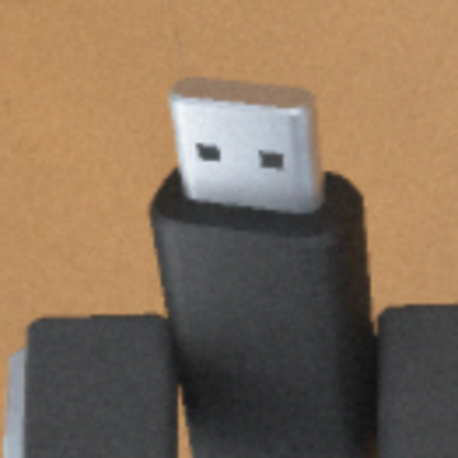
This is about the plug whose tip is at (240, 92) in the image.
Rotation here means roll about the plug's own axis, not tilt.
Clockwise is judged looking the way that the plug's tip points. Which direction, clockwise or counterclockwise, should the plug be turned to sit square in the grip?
clockwise

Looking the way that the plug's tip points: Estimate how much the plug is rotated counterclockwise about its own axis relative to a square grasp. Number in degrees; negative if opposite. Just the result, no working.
20
